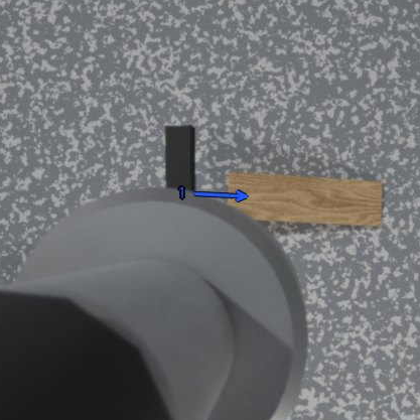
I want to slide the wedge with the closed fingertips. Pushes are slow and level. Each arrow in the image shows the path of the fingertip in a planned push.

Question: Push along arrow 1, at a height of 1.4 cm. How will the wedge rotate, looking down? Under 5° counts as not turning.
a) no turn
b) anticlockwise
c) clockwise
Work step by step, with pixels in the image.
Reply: The push goes from (195, 193) to (245, 196).
In the image, it goes mostly right.
The center of mass is at (286, 198).
The push's line passes through the center of mass.
Pushing right, through the center of mass, slides it with almost no turn.
Answer: a
